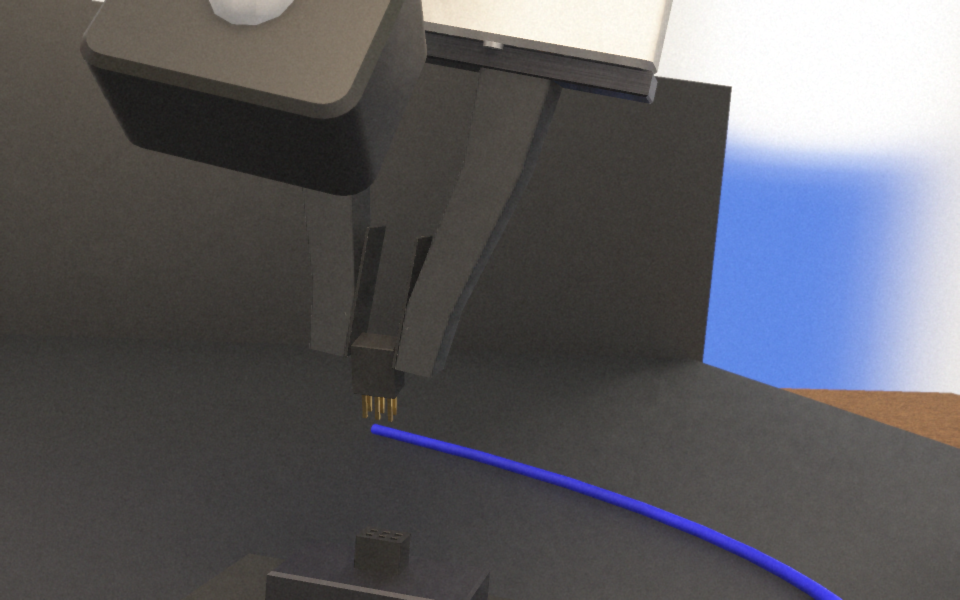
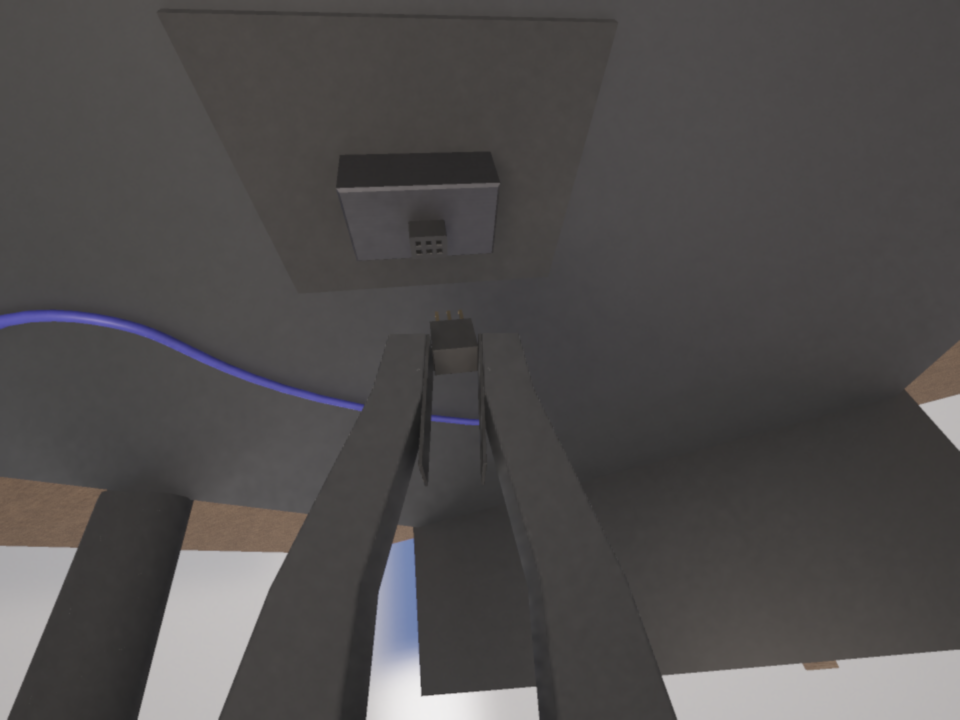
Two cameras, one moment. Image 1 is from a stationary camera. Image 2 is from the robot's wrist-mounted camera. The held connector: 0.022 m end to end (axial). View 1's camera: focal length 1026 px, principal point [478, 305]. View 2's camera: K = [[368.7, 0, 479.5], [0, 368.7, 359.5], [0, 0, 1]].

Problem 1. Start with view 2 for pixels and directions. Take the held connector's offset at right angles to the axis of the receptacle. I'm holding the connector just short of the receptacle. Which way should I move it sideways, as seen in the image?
Left.
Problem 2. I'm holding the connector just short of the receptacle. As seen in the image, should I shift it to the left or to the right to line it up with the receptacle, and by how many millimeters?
To the left, 4 mm
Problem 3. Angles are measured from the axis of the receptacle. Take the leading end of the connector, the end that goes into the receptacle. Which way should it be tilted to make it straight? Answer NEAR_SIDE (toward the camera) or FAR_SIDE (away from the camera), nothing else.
NEAR_SIDE
